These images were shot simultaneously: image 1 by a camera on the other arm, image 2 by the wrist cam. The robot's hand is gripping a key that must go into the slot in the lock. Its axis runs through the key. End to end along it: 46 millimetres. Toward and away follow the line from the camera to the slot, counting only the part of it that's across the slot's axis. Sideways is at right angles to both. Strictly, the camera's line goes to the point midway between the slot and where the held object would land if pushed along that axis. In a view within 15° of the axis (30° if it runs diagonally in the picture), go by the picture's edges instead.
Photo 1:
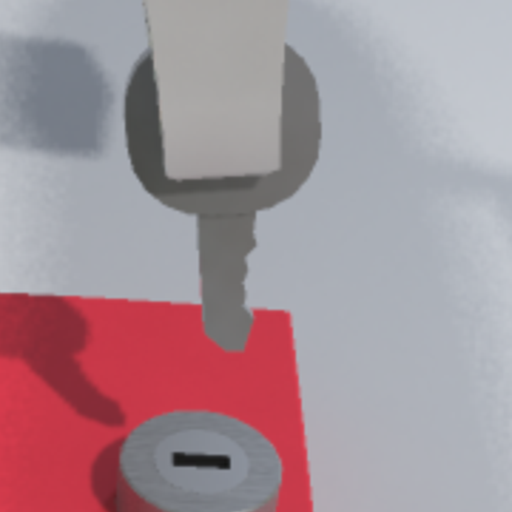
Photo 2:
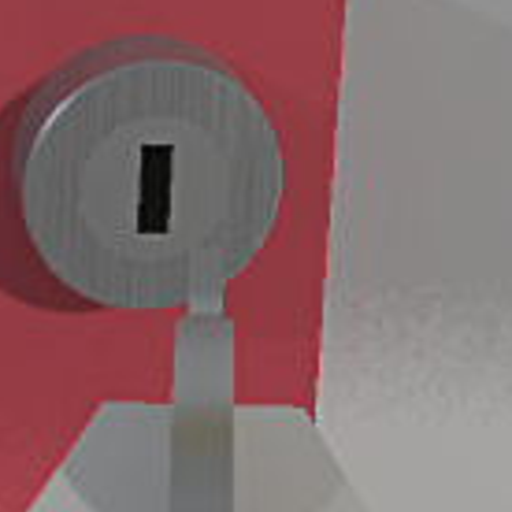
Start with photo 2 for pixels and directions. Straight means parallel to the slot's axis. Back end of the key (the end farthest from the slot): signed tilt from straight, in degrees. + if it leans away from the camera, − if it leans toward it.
1.7°
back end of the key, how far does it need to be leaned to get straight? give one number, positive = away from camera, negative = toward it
-1.7°
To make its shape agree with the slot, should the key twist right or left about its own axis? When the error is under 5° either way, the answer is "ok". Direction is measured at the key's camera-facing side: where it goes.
ok
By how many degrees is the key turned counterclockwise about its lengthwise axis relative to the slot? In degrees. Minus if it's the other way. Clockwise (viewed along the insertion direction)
3.0
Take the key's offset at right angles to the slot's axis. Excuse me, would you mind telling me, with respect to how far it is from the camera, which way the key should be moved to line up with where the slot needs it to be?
Farther from the camera
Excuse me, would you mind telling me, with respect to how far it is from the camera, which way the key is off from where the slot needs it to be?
Too near the camera
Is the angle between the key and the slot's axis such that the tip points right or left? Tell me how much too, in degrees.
Right, 14.6°
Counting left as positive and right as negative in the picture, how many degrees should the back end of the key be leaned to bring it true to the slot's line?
-14.6°
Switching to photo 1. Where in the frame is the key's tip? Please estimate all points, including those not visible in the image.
(234, 347)
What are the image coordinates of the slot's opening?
(201, 461)
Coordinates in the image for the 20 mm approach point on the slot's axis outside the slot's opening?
(216, 355)
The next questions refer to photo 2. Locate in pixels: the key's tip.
(206, 259)
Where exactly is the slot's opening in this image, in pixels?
(155, 188)
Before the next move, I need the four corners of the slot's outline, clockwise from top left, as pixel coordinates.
(141, 144), (173, 143), (168, 232), (136, 233)
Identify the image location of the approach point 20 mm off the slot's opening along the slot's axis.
(198, 278)
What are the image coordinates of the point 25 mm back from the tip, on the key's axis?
(202, 459)
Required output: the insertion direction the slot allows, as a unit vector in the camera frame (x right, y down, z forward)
[-0.21, -0.19, 0.96]
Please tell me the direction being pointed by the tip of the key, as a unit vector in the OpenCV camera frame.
[0.01, -0.32, 0.95]
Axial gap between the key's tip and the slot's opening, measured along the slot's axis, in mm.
21.7 mm
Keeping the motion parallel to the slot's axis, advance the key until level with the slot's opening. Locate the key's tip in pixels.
(157, 164)
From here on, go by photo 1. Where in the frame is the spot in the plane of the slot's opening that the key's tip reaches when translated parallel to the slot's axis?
(217, 462)
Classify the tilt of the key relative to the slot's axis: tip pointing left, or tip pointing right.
Right
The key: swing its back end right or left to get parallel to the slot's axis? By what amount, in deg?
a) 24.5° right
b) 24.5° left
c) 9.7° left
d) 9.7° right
d
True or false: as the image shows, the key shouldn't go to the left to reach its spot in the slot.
False
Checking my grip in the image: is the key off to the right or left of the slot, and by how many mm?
Right, 2.3 mm
